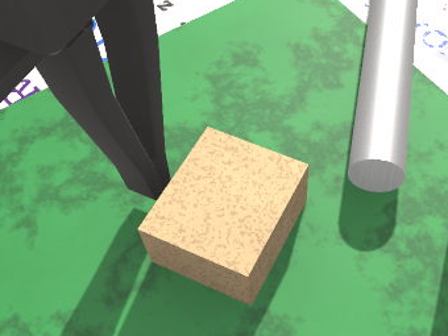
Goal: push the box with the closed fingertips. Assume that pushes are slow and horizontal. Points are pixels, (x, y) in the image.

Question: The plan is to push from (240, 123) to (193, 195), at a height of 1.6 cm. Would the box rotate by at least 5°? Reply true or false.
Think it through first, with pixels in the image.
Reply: In the image, it goes mostly down.
The center of mass is at (229, 213).
The push's line passes left of the center of mass.
Pushing down, left of the center of mass, turns it counterclockwise.
Answer: true
